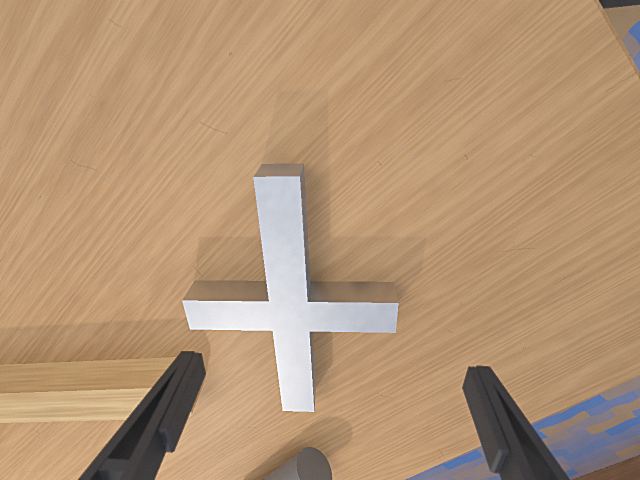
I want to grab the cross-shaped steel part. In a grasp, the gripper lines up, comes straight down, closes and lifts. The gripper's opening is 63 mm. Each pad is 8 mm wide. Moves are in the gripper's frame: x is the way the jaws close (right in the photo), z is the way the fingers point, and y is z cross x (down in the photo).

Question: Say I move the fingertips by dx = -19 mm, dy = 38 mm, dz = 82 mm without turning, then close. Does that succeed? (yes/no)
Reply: no
